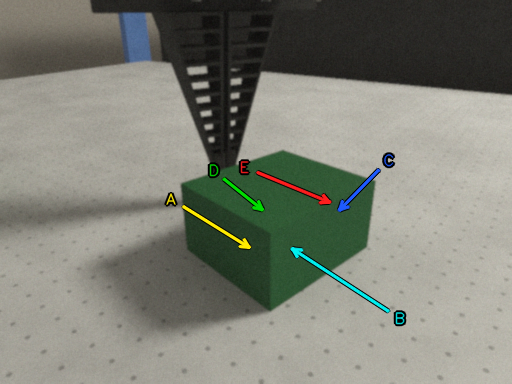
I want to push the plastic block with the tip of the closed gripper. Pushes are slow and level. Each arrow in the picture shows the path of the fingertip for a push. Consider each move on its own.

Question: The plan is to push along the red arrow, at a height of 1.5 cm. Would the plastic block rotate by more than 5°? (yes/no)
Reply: yes

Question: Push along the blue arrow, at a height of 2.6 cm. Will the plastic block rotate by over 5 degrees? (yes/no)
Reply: yes
